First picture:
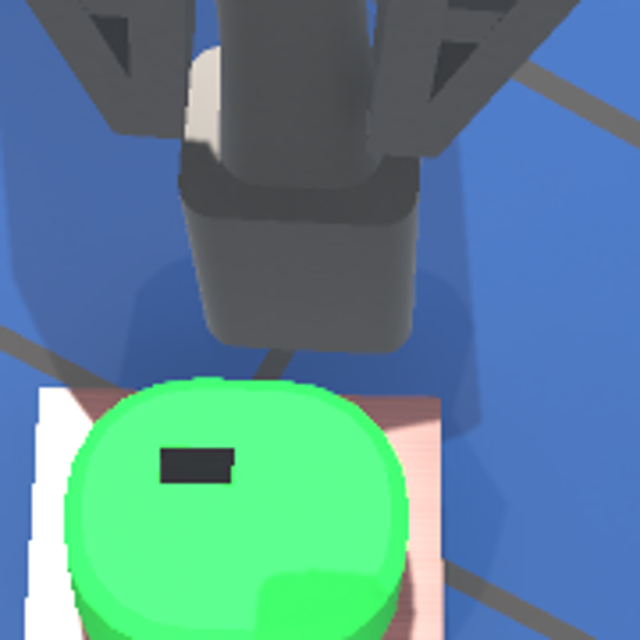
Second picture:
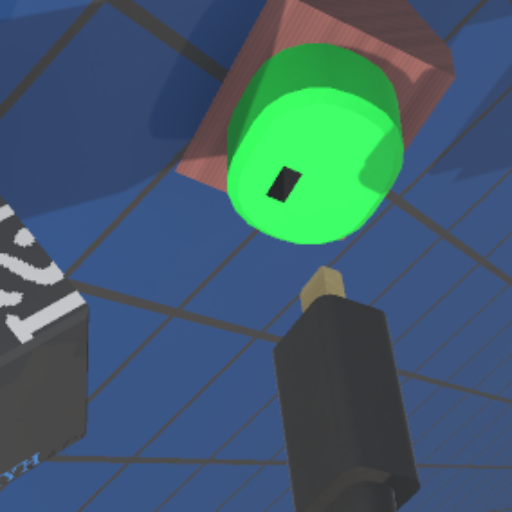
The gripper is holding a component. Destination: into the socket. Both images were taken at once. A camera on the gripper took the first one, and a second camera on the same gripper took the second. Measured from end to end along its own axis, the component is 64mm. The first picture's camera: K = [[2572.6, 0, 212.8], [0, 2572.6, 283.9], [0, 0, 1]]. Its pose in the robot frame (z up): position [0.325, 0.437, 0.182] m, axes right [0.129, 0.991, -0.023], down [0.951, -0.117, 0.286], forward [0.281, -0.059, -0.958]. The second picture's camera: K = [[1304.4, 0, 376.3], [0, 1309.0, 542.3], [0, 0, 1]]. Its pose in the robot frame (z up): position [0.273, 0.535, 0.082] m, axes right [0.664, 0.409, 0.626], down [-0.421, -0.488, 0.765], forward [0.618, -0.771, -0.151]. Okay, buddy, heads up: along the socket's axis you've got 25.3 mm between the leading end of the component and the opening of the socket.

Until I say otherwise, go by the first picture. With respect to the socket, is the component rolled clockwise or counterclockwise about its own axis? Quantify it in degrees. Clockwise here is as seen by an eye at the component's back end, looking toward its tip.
clockwise, 2.8 degrees

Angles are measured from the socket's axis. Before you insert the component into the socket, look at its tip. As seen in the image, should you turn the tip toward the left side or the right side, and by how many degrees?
The left side, 2.9 degrees

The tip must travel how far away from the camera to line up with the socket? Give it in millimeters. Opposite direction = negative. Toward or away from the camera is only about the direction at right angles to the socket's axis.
0.0

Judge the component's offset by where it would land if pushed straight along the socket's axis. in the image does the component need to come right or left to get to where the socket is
left

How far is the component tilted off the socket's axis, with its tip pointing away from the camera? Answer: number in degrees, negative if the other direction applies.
7.2
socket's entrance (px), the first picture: (196, 465)
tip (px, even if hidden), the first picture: (314, 316)
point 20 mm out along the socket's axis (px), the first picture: (192, 349)
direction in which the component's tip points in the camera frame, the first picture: [0.06, 0.31, 0.95]
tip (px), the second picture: (319, 280)
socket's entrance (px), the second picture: (283, 184)
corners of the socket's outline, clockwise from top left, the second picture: (283, 165), (302, 173), (284, 203), (265, 195)
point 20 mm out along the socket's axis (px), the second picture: (288, 292)
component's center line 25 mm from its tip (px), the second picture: (350, 463)
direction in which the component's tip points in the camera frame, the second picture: [-0.15, -0.85, 0.50]
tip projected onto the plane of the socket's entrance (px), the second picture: (311, 140)
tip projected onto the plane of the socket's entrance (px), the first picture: (303, 467)
